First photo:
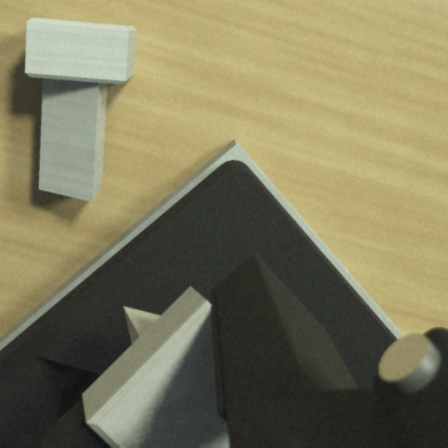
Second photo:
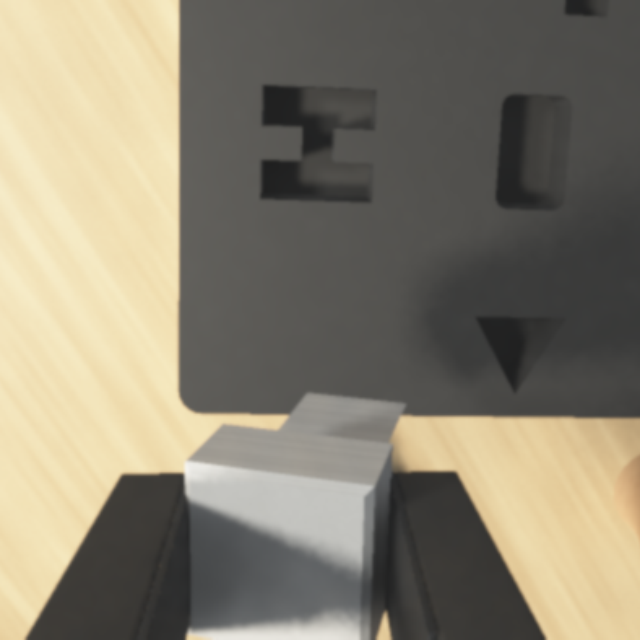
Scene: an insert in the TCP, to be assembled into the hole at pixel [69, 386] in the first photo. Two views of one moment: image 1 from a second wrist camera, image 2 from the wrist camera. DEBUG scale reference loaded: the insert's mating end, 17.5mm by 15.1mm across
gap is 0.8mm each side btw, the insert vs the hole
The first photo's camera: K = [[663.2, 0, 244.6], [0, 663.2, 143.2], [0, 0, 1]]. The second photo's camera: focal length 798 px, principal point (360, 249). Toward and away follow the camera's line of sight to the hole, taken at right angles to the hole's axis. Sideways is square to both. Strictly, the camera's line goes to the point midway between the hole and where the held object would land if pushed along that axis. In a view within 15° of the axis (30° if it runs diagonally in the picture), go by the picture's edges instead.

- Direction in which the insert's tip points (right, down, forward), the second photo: [0.22, -0.17, 0.96]
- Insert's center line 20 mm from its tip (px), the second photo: (325, 478)
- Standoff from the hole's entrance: 32.6 mm
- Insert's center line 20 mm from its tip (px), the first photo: (173, 368)
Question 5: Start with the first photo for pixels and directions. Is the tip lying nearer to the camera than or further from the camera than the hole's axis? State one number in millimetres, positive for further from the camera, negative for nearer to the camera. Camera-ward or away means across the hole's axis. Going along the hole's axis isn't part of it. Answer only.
-33.9
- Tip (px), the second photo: (355, 426)
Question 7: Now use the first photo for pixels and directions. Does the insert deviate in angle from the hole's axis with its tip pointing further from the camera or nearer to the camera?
Further
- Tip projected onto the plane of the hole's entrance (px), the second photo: (344, 365)
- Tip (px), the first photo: (156, 339)
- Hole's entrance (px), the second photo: (518, 343)
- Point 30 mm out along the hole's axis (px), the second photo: (564, 392)
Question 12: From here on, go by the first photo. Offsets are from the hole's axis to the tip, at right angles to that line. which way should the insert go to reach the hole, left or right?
left
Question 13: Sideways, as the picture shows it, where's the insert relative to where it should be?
Too far right
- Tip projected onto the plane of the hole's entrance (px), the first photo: (163, 281)
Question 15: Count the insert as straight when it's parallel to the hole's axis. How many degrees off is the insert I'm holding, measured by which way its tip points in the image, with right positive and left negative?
-9°
